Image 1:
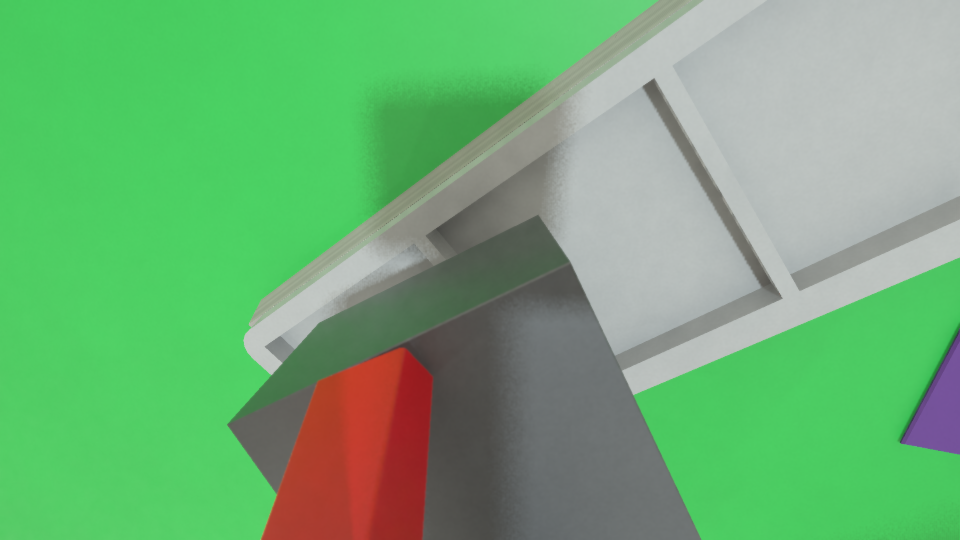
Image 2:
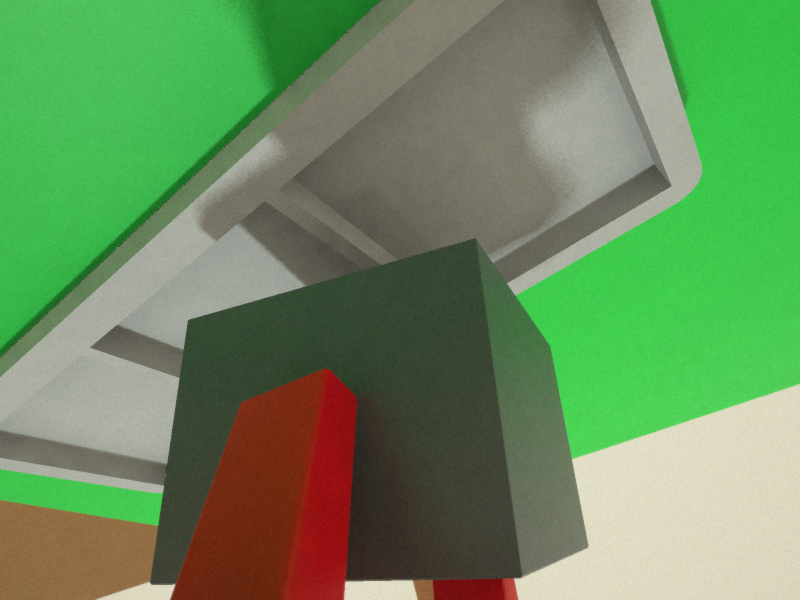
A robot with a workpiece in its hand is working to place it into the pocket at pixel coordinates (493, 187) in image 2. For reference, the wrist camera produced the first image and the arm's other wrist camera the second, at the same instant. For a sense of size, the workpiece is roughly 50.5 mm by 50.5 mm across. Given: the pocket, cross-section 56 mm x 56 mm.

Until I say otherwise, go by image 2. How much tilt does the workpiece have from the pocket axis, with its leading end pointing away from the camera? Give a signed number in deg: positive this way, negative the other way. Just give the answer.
-12

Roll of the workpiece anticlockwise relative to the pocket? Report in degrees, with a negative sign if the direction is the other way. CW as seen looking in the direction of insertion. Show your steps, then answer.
Across its leading end, its midline runs from [283, 357] to [522, 304]
Matched to the pocket, that would run from [297, 362] to [513, 295]
So it's rolled about 10° clockwise
Answer: -10

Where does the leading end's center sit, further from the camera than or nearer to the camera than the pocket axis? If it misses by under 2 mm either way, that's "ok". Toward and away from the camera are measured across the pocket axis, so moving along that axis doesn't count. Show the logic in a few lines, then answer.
Image 2: leading end at [391, 333], pocket at [493, 187]
Image 1: leading end at [481, 371], pocket at [405, 373]
Let g be the gap along the axis, d the offset away from image 2's camera, and s the offset to the right in image 2
s ≈ -26.9 mm
In image 2 it looks 15.9 mm out along the axis: 0.69 g + 0.71 d + 0.15 s = 15.9
In image 1 it looks -6.1 mm out along the axis: 0.7 g - 0.58 d + 0.43 s = -6.1
Solving: g = 17.2 mm, d = 11.3 mm
Answer: Further

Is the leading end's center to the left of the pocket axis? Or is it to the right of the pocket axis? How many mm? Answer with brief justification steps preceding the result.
Leading end at [391, 333], pocket at [493, 187]
Gap along the axis ≈ 17.2 mm
Pushed straight in, it lands at [377, 268]
Its miss has a component of 134.4 px to the left
Scale that way ≈ 5.0 px/mm
Offset = 134.4 / 5.0 = 26.9 mm
Answer: 26.9 mm left

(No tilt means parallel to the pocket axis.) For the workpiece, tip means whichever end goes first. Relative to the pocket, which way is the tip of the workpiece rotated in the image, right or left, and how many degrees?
Right, 11 degrees

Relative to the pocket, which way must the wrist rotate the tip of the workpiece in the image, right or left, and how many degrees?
Left, 11 degrees
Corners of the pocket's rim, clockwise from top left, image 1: [264, 346], [414, 243], [551, 402], [399, 470]
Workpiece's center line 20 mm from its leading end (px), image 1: [480, 423]
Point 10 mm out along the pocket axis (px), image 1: [395, 400]
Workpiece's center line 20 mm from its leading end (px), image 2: [396, 442]
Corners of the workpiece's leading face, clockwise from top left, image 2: [188, 319], [475, 237], [550, 345], [347, 383]
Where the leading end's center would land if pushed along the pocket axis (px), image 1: [490, 325]
